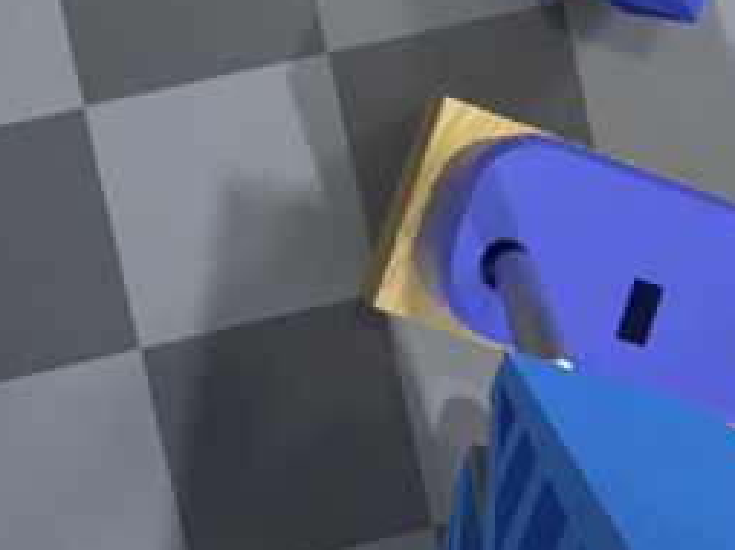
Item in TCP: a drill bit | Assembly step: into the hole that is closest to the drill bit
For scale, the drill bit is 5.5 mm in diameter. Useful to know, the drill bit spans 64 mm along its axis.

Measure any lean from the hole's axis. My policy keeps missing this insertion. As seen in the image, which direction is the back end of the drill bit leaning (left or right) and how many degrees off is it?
Left, 6 degrees
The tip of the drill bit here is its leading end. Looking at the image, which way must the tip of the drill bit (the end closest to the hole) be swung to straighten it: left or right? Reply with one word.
left
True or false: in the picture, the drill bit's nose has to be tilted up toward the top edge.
False
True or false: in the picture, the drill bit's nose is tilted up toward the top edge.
True
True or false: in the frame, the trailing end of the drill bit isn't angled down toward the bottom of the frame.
False
